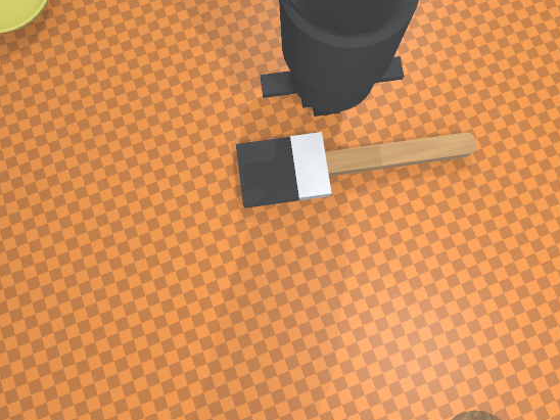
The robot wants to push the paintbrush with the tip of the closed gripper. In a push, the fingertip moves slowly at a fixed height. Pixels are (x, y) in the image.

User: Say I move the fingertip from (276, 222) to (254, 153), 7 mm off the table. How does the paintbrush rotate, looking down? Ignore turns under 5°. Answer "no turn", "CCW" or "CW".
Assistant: CW
